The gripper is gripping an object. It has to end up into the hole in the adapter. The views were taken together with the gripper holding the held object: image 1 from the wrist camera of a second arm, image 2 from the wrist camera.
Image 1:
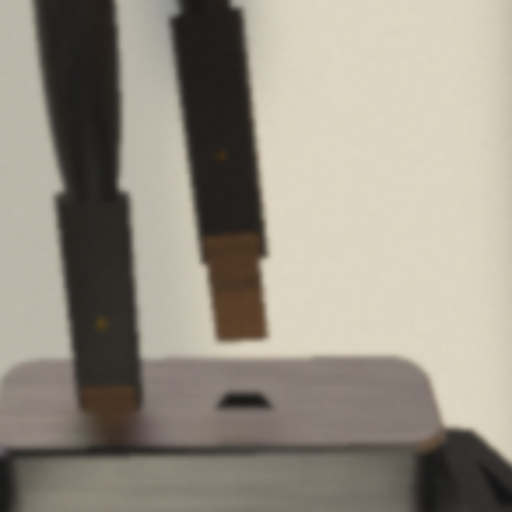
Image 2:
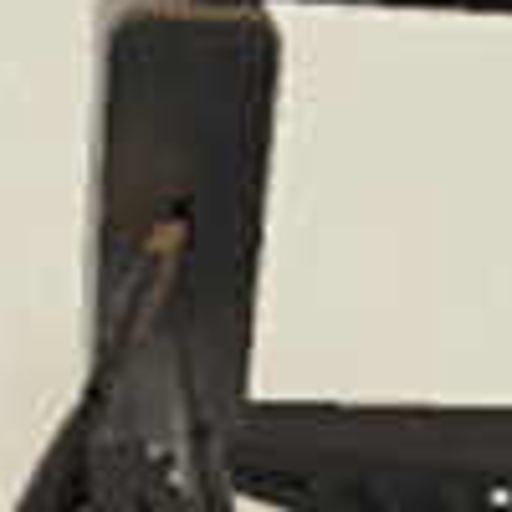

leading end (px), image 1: (244,338)
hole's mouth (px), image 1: (244,400)
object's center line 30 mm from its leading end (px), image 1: (210,57)
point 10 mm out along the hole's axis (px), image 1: (244,326)
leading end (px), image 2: (166,243)
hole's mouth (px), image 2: (184,220)
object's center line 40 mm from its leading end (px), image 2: (73,457)
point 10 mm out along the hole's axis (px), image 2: (193,255)
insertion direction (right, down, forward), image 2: [-0.01, -0.52, 0.85]
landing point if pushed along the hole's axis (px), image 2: (161,219)
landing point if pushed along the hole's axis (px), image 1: (243,388)

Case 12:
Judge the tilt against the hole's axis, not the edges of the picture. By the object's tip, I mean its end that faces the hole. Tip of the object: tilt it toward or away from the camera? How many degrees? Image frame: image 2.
Away, 2°

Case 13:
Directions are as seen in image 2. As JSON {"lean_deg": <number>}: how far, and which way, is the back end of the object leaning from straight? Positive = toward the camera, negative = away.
{"lean_deg": -2}

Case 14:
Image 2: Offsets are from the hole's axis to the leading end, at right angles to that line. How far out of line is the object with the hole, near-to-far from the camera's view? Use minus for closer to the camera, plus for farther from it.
-0.7 mm

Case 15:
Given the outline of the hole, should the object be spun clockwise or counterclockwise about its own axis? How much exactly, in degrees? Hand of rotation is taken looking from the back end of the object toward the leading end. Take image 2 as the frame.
counterclockwise, 7°

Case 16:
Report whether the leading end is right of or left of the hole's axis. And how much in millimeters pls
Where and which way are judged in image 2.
left, 2.4 mm

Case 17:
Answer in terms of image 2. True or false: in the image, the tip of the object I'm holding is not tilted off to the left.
True

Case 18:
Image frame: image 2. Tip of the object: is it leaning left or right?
Right.
